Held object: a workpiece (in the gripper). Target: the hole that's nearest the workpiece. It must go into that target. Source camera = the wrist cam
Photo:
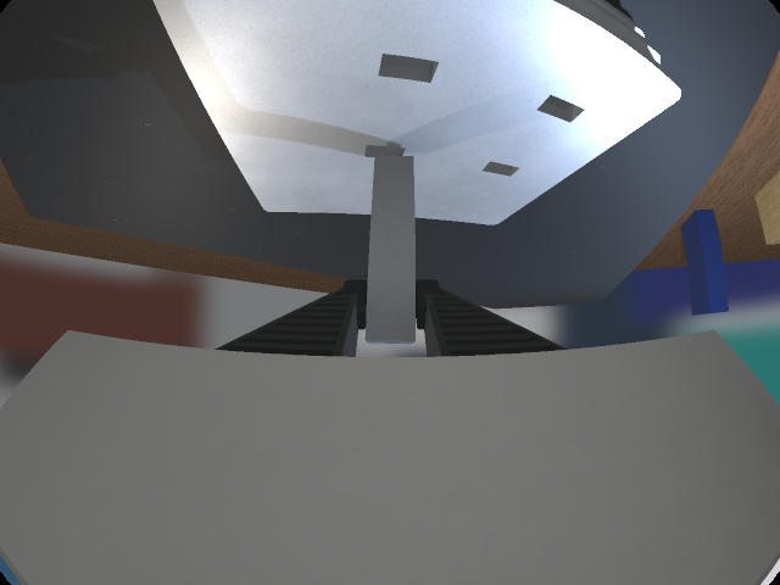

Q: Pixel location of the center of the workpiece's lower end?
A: (394, 161)
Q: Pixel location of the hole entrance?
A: (384, 152)
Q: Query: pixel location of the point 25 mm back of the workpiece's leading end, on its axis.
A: (393, 211)
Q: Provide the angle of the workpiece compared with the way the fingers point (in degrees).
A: 43
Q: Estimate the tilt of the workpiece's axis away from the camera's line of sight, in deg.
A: 48
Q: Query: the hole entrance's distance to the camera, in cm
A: 12.8 cm
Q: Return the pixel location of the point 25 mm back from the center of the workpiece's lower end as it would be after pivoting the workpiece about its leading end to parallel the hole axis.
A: (394, 216)
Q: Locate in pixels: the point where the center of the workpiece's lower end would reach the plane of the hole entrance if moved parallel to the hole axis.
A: (394, 152)
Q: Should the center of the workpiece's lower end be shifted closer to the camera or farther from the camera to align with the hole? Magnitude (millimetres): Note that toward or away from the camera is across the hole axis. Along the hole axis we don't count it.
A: 0.3 mm closer
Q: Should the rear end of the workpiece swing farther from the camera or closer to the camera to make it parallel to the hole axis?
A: farther
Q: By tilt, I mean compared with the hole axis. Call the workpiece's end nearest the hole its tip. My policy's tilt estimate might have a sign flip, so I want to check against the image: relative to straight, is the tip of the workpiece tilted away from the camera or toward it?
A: The tip is tilted away from the camera.
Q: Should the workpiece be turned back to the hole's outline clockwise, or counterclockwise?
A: clockwise
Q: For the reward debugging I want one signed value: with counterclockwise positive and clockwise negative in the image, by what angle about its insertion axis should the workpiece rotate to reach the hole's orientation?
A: -9°
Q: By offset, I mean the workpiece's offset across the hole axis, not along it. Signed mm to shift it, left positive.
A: 4.0 mm
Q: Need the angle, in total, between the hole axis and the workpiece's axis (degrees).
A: 9
